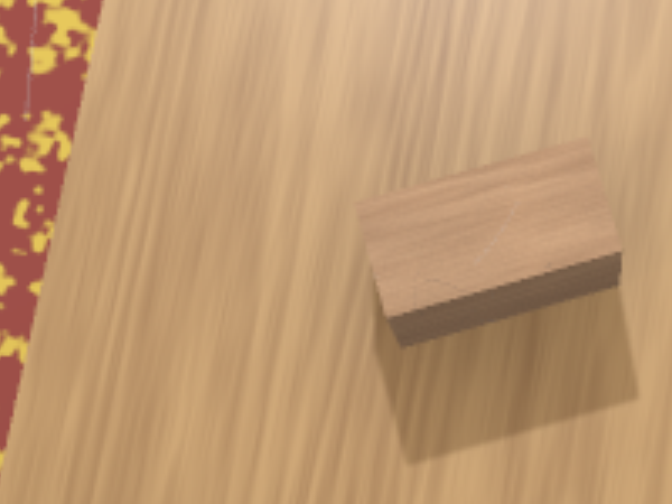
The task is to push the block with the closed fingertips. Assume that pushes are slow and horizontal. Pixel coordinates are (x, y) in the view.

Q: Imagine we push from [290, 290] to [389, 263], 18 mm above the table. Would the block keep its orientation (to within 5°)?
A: Yes
